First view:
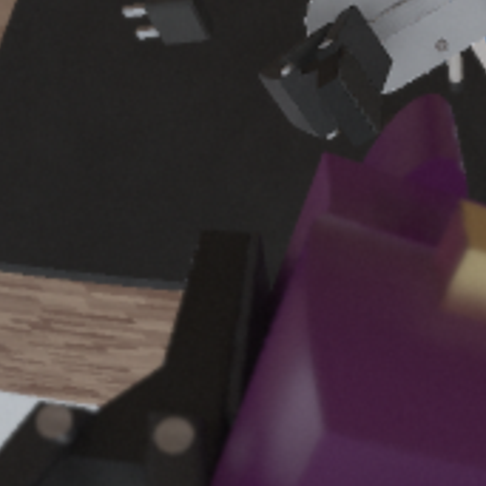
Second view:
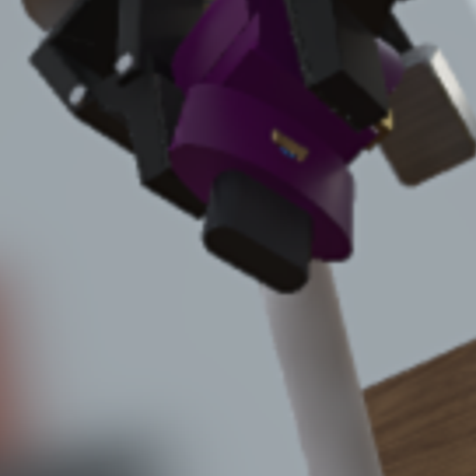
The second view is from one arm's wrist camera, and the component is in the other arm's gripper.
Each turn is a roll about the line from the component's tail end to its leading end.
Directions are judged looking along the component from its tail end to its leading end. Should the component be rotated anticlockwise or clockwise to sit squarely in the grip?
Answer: Anticlockwise

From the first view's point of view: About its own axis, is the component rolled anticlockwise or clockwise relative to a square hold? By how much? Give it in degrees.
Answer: Clockwise, 20 degrees

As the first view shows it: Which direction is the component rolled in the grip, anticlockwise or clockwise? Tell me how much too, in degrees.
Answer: Clockwise, 20 degrees
